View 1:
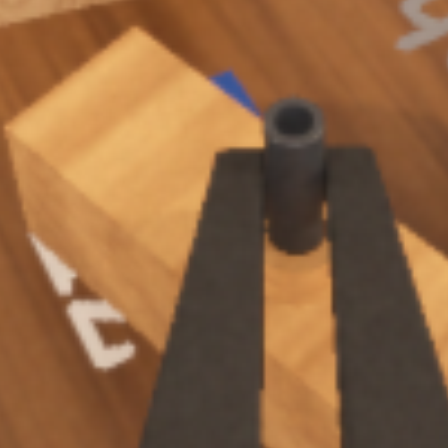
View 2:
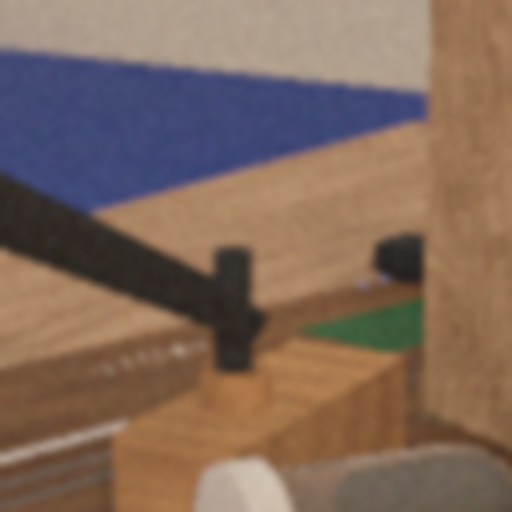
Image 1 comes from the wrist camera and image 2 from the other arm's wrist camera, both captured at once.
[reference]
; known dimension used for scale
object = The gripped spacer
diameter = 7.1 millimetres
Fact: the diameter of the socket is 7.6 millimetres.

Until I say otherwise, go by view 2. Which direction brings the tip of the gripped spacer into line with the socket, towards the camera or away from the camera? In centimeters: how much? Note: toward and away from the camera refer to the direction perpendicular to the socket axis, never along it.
0.0 cm
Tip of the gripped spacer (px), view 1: [296, 228]
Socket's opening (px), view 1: [296, 228]
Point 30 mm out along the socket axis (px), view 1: [292, 68]
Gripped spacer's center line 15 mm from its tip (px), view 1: [294, 152]
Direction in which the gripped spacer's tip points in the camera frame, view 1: [0.03, 0.75, 0.66]
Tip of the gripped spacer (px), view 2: [234, 366]
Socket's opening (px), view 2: [234, 367]
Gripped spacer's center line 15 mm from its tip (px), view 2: [233, 282]
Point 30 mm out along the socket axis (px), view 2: [231, 197]
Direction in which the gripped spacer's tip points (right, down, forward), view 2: [-0.04, 0.94, 0.34]
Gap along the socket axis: 0.0 cm
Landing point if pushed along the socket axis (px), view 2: [234, 367]
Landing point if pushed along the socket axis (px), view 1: [296, 229]

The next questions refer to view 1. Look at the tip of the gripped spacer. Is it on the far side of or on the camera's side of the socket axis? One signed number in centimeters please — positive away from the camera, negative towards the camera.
0.0
